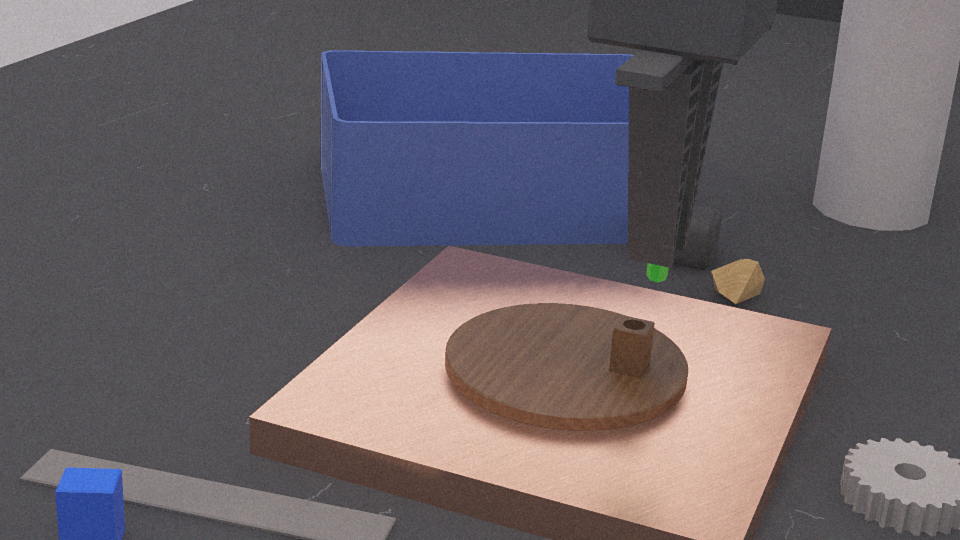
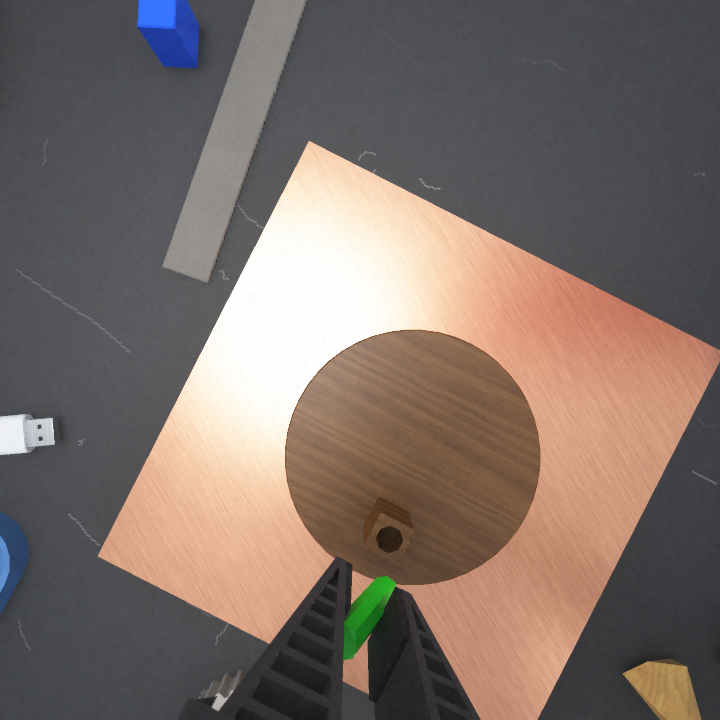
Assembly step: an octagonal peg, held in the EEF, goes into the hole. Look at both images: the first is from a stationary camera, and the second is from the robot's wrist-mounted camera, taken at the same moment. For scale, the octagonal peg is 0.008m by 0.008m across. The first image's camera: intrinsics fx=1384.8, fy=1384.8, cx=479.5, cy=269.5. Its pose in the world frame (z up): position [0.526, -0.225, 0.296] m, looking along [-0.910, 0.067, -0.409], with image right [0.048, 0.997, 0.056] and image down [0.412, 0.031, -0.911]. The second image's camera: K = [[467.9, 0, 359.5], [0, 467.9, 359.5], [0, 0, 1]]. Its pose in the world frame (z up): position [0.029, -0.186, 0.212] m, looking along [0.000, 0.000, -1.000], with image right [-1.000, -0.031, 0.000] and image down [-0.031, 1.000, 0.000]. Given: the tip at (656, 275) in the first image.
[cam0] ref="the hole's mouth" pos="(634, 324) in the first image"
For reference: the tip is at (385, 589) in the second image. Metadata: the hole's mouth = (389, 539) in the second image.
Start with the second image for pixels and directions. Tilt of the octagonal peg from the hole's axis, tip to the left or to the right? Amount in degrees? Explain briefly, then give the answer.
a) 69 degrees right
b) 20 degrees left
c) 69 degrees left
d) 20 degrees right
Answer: Tip at (385, 589)
30 mm back along its center line: (348, 634)
If it were straight, that would be at (391, 649)
The difference has a component of 41.7 px to the left
At about 4.06 px/mm, that's 41.7 / 4.06 = 10.3 mm
Its tail end leans asin(10.3 / 30) = 20° that way, so its tip points to the right
Answer: d
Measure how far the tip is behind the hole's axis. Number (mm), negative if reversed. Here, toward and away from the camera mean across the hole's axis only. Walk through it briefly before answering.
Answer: The second image: tip at (385, 589), hole at (389, 539)
The first image: tip at (656, 275), hole at (634, 324)
Let g be the gap along the axis, d the offset away from the second image's camera, and s the offset to the right in the second image
s ≈ -3.6 mm
In the second image it looks 14.0 mm out along the axis: 0.36 g + 0.93 d + 0.03 s = 14.0
In the first image it looks 20.9 mm out along the axis: 0.9 g + 0.16 d + 0.41 s = 20.9
Solving: g = 23.8 mm, d = 6.0 mm
Answer: 6.0
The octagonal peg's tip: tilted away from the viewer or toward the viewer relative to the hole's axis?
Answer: Away
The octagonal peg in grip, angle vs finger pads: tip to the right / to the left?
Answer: Right
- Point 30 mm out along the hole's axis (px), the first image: (641, 258)
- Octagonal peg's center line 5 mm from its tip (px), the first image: (657, 266)
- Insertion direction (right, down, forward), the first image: [-0.06, 0.91, 0.41]
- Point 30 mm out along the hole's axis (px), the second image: (395, 578)
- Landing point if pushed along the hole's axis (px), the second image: (381, 557)
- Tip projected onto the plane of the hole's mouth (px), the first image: (650, 328)
